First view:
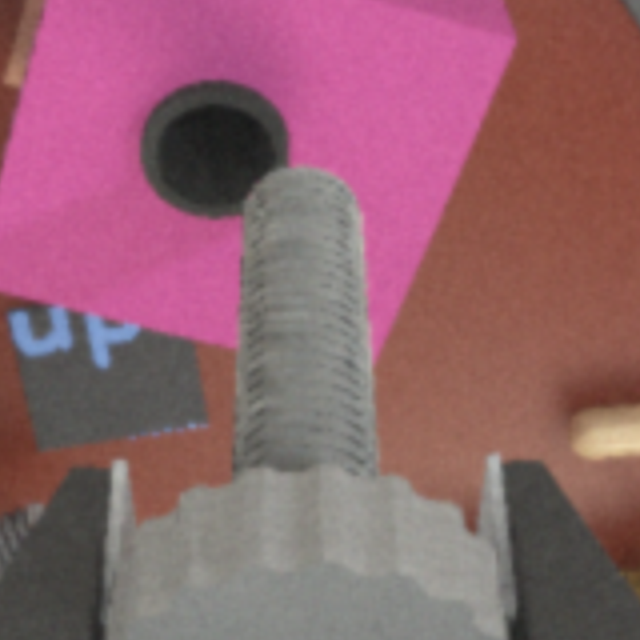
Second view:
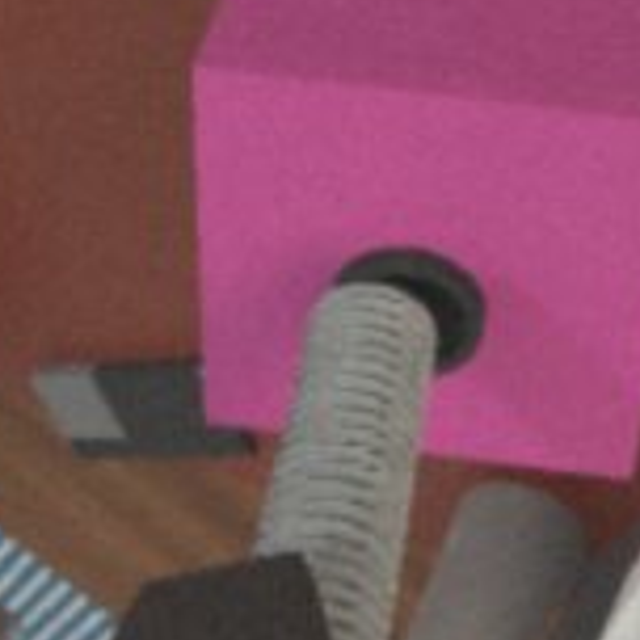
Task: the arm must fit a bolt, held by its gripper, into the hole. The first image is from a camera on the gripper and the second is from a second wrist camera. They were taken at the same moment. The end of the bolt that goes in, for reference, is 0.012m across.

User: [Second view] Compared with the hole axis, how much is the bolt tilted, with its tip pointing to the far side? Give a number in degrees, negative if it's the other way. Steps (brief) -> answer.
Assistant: Tip at (373, 327)
20 mm back along its center line: (339, 496)
If it were straight, that would be at (338, 491)
The difference has a component of 4.3 px to the far side
At about 7.77 px/mm, that's 4.3 / 7.77 = 0.6 mm
Its rear end leans asin(0.6 / 20) = 2° that way, so its tip points to the near side
=> -2
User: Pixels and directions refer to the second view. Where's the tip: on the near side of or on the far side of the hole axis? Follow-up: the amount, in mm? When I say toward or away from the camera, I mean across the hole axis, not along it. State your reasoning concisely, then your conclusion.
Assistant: The second view: tip at (373, 327), hole at (404, 322)
The first view: tip at (301, 213), hole at (215, 156)
Let g be the gap along the axis, d the offset away from the second view's camera, and s the offset to the right in the second view
s ≈ -2.8 mm
In the second view it looks 1.0 mm out along the axis: 0.69 g + 0.72 d + 0.01 s = 1.0
In the first view it looks 8.8 mm across the axis (right is positive): -0.94 d - 0.35 s = 8.8
Solving: g = 10.2 mm, d = -8.3 mm
=> 8.3 mm to the near side
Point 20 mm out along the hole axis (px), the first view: (213, 267)
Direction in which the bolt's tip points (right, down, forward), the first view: [-0.01, -0.48, 0.88]
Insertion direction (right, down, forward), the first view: [-0.04, -0.48, 0.88]
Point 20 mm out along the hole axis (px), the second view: (376, 472)
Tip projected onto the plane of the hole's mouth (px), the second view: (388, 255)
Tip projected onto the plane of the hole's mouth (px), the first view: (298, 160)
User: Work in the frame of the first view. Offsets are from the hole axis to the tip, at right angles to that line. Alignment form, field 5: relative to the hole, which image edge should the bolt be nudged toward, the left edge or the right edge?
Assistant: Left edge
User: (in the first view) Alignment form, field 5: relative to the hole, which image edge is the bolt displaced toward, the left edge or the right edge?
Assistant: Right edge
